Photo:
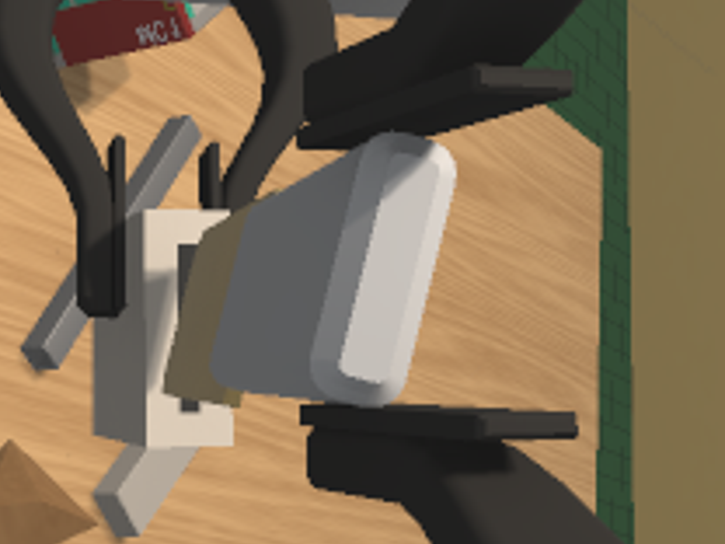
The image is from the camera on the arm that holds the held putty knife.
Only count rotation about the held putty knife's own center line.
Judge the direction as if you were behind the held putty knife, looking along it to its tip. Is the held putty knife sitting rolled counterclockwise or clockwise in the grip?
clockwise
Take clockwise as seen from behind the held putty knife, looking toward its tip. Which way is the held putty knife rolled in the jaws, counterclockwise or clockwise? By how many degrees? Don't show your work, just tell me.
15° clockwise
